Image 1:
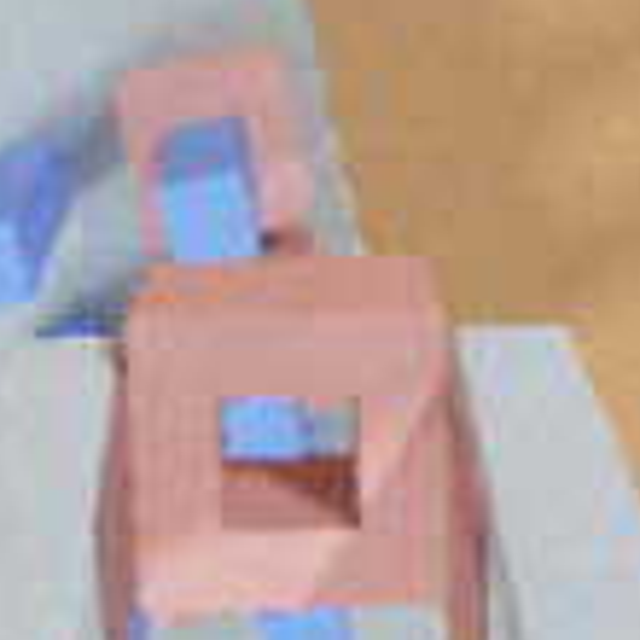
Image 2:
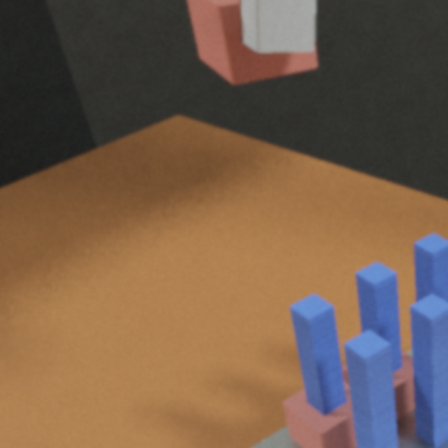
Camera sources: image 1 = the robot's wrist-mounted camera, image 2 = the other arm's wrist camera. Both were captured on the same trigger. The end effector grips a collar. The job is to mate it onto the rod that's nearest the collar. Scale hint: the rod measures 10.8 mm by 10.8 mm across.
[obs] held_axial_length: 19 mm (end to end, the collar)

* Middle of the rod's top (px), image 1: (207, 221)
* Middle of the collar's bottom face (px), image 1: (287, 395)
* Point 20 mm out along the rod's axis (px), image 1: (203, 257)
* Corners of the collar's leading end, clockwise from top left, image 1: (139, 261), (427, 253), (431, 522), (153, 531)
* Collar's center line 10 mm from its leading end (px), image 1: (288, 430)
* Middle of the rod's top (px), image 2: (311, 306)
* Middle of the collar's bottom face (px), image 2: (258, 63)
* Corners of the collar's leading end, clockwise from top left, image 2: (198, 58), (280, 43), (319, 68), (233, 85)
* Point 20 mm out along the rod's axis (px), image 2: (303, 256)
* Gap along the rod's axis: 78.4 mm
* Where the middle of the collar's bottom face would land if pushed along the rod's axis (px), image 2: (298, 295)
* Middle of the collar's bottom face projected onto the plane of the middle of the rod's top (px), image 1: (276, 214)
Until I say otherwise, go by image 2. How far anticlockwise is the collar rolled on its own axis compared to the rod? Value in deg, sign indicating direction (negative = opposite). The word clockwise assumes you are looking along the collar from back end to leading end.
-11
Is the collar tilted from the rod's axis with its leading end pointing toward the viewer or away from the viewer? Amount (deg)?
0°
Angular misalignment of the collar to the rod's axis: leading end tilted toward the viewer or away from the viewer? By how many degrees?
0°
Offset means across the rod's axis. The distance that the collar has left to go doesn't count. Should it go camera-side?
Yes.
